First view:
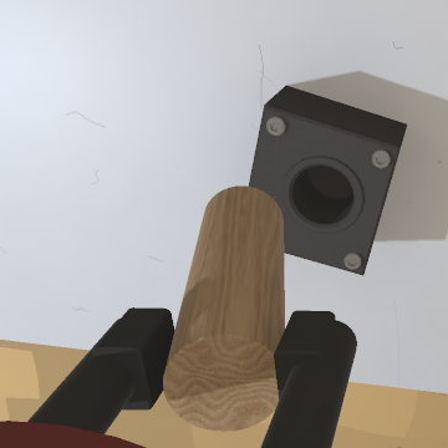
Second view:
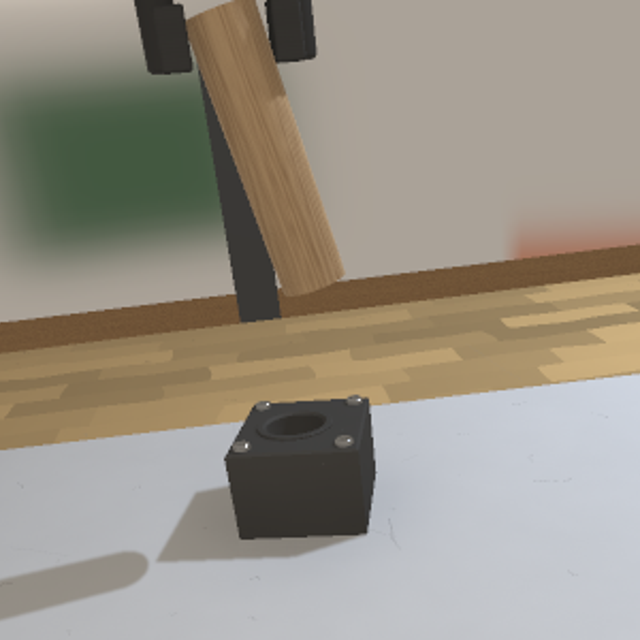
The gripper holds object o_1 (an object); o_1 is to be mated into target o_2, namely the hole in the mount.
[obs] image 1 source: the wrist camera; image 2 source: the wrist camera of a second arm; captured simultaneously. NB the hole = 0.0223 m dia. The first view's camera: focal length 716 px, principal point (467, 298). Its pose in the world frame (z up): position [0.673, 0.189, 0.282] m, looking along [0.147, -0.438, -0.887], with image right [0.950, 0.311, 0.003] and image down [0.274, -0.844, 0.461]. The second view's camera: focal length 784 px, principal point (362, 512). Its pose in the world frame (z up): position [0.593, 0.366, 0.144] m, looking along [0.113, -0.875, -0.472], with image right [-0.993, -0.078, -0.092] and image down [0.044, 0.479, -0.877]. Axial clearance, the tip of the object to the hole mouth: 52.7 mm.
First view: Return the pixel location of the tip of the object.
(244, 222)
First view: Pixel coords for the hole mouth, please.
(322, 196)
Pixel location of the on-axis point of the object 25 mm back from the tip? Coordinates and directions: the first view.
(239, 258)
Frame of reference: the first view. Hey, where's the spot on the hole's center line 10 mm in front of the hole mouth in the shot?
(317, 206)
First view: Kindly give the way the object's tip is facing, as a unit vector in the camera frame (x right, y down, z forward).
[-0.23, -0.46, 0.86]
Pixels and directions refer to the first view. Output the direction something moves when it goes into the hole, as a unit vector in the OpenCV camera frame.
[0.00, -0.46, 0.89]
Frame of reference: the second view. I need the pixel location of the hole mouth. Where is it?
(294, 422)
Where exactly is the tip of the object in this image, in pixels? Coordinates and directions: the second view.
(314, 283)
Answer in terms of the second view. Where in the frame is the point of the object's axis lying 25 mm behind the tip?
(288, 208)
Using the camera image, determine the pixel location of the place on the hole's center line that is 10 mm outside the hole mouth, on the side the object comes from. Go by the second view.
(291, 398)
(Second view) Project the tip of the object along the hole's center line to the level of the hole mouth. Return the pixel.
(331, 427)
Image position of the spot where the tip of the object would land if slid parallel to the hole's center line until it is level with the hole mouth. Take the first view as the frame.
(284, 167)
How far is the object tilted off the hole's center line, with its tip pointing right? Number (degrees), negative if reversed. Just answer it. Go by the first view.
-13
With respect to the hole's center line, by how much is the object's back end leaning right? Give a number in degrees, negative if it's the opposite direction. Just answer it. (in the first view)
13
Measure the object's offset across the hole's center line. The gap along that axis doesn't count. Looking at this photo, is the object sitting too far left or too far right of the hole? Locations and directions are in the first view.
It's sitting too far left.
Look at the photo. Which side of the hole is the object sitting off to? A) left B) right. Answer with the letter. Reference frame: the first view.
A
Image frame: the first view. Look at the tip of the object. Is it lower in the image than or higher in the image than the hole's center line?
higher
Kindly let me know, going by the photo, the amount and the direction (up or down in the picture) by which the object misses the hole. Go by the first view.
Up, 11 mm
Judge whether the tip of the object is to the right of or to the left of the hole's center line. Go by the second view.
right
